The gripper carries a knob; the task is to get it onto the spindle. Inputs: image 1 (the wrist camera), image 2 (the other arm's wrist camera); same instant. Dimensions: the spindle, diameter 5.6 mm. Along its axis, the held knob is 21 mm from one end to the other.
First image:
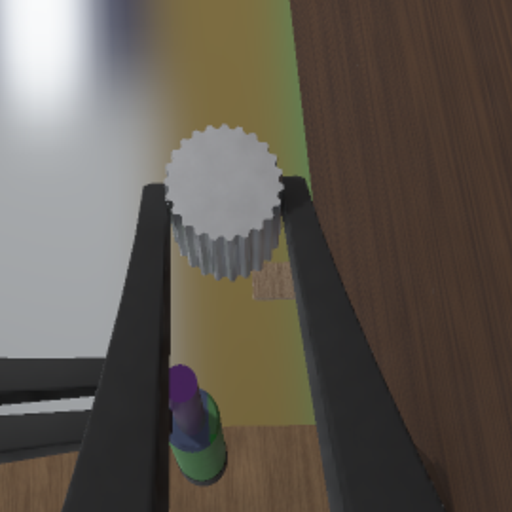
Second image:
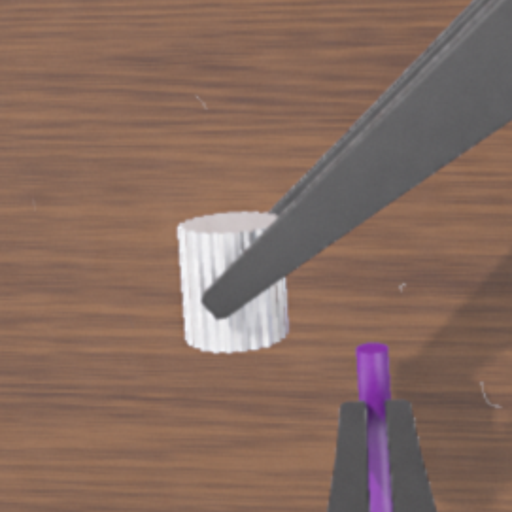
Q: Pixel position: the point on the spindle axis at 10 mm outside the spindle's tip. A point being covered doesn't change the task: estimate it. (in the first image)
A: (176, 369)
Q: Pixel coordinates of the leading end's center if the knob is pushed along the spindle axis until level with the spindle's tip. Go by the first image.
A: (226, 225)
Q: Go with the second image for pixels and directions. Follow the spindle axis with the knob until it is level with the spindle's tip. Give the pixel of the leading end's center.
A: (237, 335)
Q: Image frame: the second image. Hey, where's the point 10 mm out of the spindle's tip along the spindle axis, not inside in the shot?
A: (368, 292)
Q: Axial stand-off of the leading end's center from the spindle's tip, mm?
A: 0.2 mm
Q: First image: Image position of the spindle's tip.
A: (180, 383)
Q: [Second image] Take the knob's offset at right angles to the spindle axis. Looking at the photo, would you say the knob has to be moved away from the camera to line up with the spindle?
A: No
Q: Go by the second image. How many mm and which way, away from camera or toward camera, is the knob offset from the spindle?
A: 11.4 mm away from the camera.
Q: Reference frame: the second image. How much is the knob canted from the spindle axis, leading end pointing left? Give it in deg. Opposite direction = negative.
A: 0
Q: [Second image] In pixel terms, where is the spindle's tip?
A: (372, 348)
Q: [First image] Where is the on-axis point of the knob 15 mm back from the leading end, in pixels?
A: (224, 194)
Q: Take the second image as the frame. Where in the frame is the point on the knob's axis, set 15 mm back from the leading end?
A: (232, 255)
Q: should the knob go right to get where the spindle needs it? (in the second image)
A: yes
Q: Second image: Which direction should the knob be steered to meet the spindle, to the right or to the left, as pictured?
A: It should be steered to the right.
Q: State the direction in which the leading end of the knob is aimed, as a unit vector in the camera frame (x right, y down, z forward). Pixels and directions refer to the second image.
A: [0.06, 0.99, 0.08]
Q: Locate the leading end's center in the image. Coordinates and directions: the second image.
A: (237, 334)
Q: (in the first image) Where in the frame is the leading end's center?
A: (226, 225)
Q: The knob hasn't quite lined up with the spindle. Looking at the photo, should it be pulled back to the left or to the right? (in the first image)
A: It should be pulled back to the left.
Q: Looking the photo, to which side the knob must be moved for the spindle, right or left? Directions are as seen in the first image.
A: Left
